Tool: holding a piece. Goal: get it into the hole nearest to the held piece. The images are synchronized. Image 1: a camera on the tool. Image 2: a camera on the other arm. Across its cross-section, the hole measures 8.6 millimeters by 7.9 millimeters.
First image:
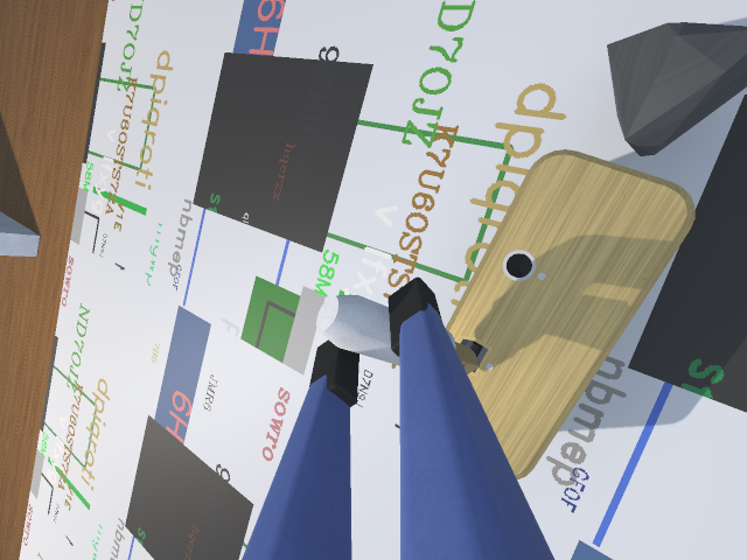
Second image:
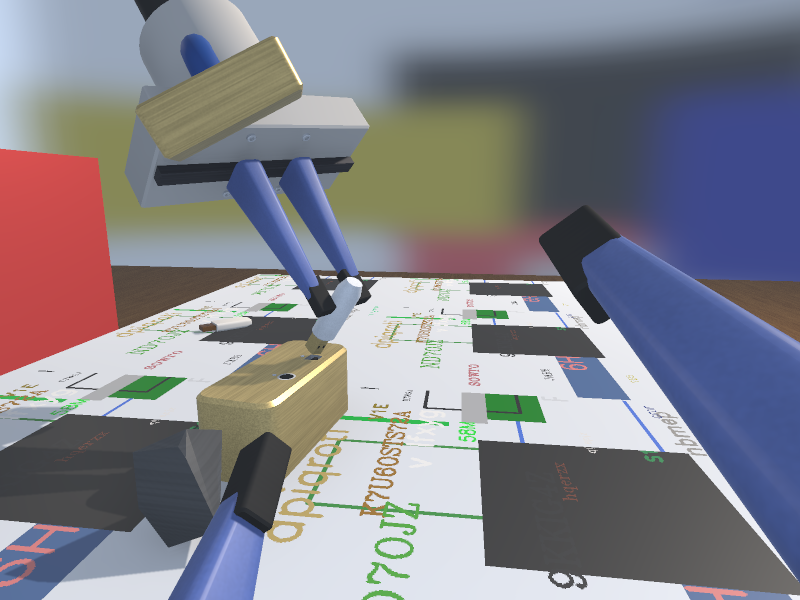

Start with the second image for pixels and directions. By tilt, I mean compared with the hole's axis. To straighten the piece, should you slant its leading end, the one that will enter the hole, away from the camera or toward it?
toward
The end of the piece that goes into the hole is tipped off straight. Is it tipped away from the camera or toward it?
away
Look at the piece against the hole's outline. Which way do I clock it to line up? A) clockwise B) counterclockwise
B
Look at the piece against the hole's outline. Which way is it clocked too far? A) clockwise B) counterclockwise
A
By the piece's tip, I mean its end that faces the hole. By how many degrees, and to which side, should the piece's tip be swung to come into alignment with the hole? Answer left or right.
27 degrees, right
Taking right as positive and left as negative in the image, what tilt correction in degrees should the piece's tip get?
27°
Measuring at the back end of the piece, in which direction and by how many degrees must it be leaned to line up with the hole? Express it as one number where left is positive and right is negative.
+27°
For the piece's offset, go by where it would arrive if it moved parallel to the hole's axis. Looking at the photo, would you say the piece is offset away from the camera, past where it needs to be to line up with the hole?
Yes
